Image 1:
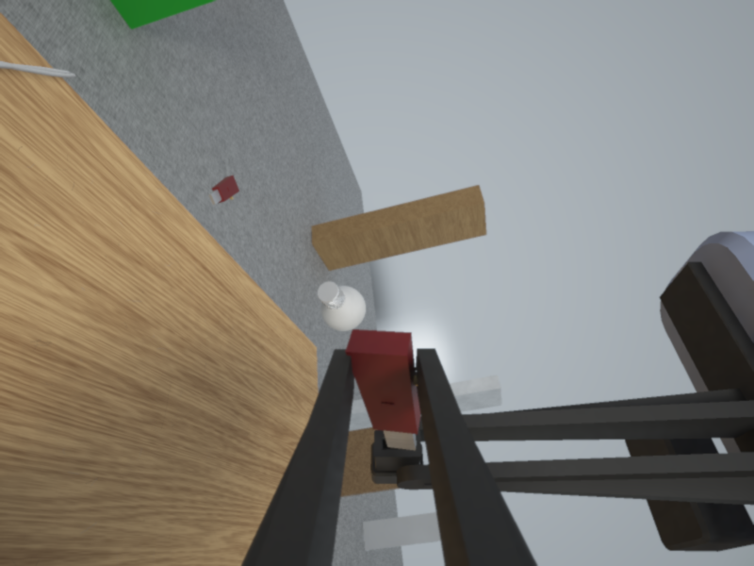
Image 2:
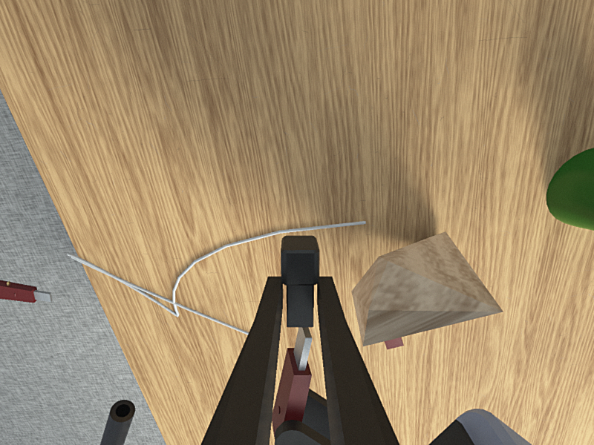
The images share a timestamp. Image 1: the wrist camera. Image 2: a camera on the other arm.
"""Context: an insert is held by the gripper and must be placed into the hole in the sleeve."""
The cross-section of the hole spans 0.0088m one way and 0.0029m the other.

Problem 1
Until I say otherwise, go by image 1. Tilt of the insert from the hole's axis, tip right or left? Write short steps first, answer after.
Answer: Tip at (402,445)
30 mm back along its center line: (388,383)
If it were straight, that would be at (405,402)
The difference has a component of 18.2 px left
At about 4.17 px/mm, that's 18.2 / 4.17 = 4.4 mm
Its rear end leans asin(4.4 / 30) = 8° that way, so its tip points right
Final answer: Right
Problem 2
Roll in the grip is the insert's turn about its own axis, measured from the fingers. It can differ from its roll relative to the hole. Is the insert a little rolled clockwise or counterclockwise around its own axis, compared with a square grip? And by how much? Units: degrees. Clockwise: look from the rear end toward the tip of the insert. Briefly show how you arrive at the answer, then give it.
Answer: Across its tip, its midline runs from (389,443) to (415,446)
Square in the fingers, that would run from (389,446) to (415,444)
So it's rolled about 12° clockwise
Final answer: Clockwise, 12°
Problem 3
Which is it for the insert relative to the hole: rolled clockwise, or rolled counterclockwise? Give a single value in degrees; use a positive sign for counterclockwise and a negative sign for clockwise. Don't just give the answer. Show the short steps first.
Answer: Across its tip, its midline runs from (389,443) to (415,446)
Matched to the hole, that would run from (389,446) to (415,444)
So it's rolled about 11° clockwise
Final answer: -11
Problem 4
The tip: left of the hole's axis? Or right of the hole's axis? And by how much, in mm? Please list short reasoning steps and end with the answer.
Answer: Tip at (402,445), hole at (397,443)
Gap along the axis ≈ 3.9 mm
Pushed straight in, it lands at (402,449)
Its miss has a component of 4.9 px right
Scale that way ≈ 3.38 px/mm
Offset = 4.9 / 3.38 = 1.4 mm
Final answer: Right, 1.4 mm
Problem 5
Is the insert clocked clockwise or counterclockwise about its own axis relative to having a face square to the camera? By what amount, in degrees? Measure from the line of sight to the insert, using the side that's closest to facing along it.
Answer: Clockwise, 21°
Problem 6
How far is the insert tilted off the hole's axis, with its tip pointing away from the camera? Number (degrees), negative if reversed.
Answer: -9
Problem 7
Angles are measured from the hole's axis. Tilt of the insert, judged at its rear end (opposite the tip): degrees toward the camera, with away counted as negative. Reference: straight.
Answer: -9°
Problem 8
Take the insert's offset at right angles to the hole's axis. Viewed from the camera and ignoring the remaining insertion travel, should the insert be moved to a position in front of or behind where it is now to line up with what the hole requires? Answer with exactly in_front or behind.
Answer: behind
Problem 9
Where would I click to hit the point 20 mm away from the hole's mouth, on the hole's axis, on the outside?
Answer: (398,417)
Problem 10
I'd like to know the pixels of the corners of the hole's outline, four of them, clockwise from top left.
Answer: (382,438), (412,438), (412,447), (382,448)
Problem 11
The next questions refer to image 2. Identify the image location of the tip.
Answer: (306,329)
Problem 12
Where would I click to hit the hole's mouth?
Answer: (299,315)
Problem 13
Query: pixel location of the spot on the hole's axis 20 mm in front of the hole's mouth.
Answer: (299,372)
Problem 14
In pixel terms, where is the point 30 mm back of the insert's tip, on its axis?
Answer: (290,401)
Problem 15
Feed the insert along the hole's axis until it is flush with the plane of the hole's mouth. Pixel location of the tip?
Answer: (306,317)
